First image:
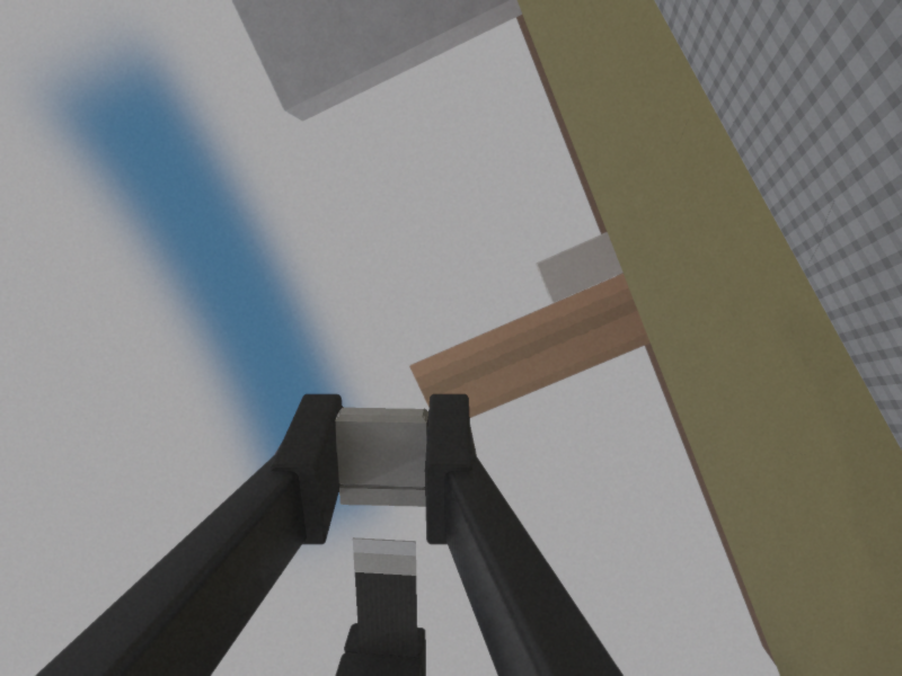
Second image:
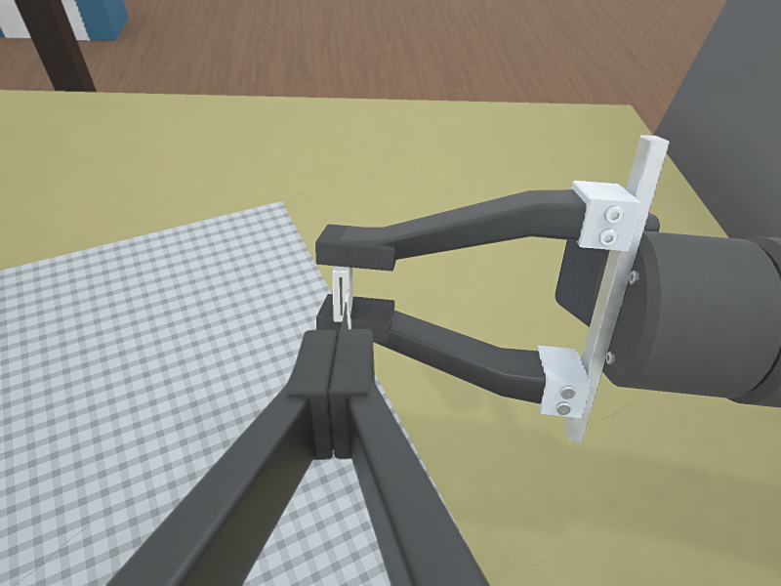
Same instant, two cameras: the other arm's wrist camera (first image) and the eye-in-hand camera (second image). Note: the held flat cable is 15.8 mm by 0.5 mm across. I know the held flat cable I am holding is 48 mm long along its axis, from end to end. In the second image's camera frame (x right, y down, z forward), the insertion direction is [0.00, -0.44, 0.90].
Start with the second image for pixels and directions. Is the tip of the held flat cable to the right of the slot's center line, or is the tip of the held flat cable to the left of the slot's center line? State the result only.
right

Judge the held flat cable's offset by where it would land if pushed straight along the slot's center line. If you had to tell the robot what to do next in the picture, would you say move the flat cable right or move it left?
I'd say move it left.

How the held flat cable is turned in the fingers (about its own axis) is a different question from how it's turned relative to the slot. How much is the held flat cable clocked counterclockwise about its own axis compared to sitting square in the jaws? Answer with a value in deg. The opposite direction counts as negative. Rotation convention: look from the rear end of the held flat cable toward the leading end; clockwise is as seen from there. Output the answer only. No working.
0

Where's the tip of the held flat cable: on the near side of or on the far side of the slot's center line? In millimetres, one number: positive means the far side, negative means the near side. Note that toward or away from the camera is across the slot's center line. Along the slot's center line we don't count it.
-0.7

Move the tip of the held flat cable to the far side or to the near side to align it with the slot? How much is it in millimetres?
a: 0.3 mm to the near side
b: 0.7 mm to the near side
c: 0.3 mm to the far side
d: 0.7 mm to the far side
d

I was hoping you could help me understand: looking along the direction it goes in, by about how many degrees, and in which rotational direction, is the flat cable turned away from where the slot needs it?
3° counterclockwise

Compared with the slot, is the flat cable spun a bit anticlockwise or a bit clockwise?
anticlockwise

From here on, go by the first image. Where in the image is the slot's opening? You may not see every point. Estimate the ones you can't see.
x=385, y=499

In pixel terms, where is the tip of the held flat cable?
x=384, y=539

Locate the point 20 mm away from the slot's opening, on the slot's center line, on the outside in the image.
x=388, y=565

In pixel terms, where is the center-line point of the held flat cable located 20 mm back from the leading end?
x=386, y=605

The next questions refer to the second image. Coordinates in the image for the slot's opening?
x=341, y=297

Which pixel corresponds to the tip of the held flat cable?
x=349, y=308

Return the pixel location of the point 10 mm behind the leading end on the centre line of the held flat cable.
x=347, y=322

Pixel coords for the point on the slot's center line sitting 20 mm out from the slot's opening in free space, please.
x=336, y=323

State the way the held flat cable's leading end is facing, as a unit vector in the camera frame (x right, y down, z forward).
[0.00, -0.44, 0.90]

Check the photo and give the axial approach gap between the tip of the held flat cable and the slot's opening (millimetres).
9.1 mm

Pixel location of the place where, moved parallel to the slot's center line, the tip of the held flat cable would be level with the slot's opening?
x=351, y=297

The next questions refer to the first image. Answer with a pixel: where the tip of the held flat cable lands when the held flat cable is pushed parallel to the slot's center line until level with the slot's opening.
x=382, y=508
